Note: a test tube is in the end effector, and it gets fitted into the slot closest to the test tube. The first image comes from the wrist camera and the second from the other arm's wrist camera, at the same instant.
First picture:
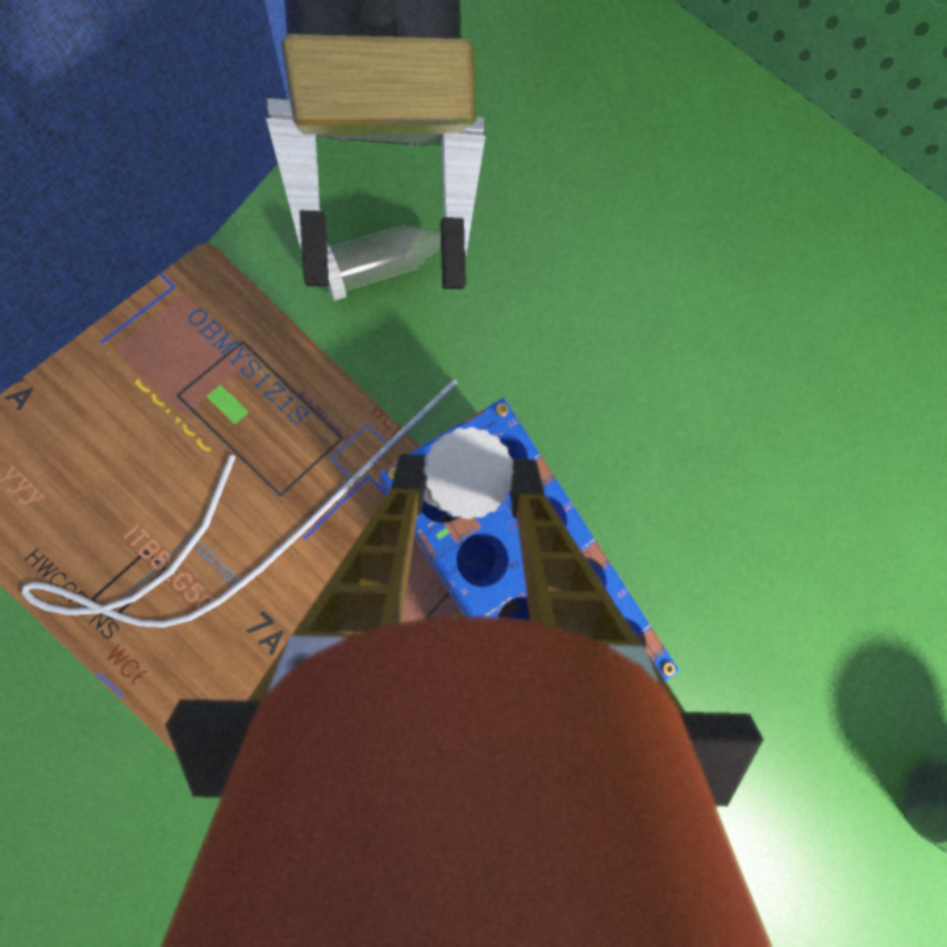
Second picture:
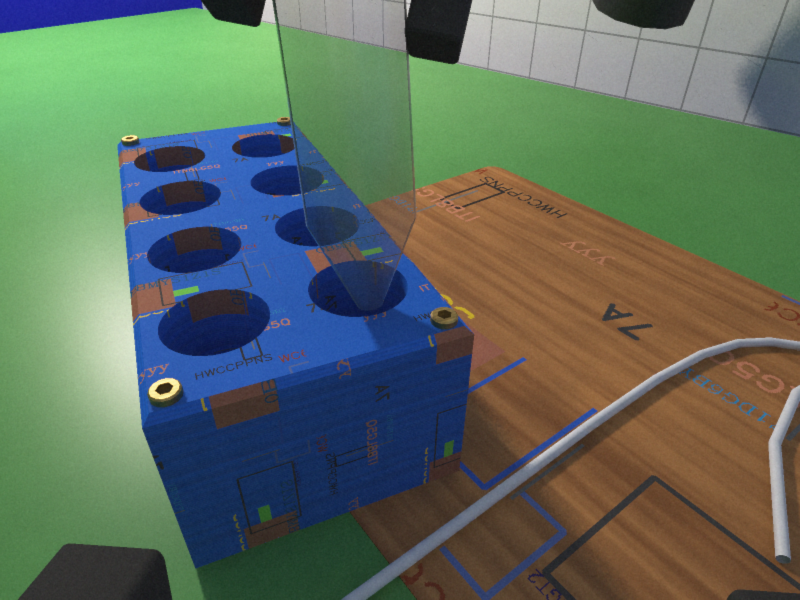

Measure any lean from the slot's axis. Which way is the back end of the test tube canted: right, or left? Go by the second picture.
It's canted left.

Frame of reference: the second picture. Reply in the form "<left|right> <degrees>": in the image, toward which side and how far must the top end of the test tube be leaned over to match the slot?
right 3

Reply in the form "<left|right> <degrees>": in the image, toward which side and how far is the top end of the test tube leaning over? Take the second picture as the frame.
left 3

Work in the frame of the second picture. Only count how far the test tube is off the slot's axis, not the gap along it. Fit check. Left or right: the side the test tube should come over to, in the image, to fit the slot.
Left

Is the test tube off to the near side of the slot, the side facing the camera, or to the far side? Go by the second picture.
near

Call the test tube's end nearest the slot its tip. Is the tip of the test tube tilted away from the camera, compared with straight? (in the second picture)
No
